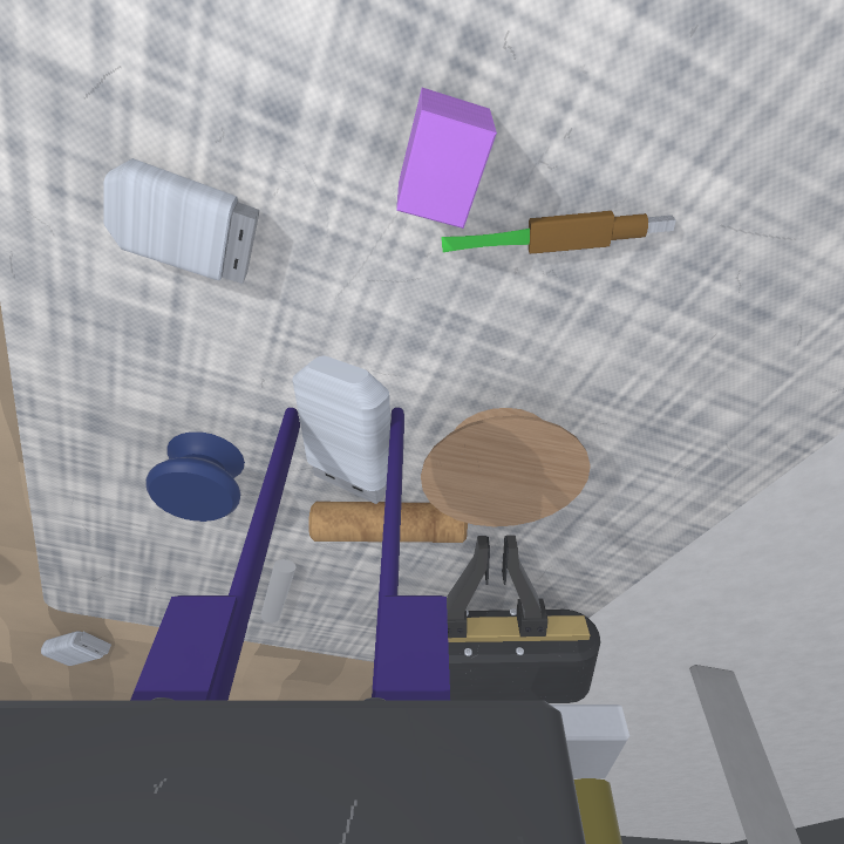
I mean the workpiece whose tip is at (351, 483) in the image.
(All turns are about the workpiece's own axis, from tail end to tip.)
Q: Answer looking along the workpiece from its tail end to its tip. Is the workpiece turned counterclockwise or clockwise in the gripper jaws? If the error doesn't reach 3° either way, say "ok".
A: Clockwise
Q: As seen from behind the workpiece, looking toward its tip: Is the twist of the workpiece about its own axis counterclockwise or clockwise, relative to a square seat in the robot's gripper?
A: Clockwise
